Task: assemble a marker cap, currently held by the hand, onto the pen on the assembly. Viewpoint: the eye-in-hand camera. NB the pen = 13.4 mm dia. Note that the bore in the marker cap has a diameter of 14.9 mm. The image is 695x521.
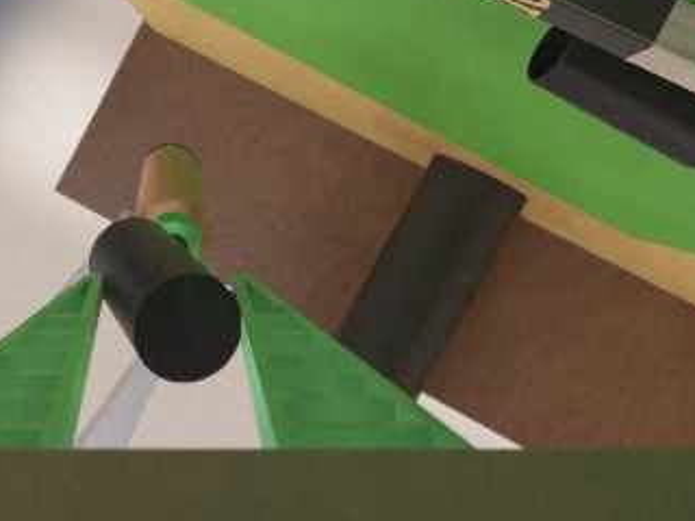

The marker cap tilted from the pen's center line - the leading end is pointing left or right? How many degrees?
14° left
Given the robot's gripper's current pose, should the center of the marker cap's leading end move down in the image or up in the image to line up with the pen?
down
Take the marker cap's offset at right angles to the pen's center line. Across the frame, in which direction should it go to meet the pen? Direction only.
right
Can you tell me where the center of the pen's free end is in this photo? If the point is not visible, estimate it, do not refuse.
(172, 253)
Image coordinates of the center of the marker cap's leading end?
(132, 260)
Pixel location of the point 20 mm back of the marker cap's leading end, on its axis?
(157, 290)
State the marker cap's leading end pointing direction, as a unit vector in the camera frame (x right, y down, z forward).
[-0.24, -0.13, 0.96]
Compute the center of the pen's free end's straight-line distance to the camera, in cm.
21.2 cm
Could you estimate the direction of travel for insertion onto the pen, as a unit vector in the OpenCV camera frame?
[0.00, -0.14, 0.99]
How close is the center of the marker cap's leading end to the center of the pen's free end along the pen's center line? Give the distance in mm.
Hard to tell when looking along the axis: roughly 22 to 44 mm. A side view would settle it.
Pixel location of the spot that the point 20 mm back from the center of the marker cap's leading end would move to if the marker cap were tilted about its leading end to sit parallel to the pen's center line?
(128, 291)
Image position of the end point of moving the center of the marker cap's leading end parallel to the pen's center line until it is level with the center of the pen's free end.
(137, 227)
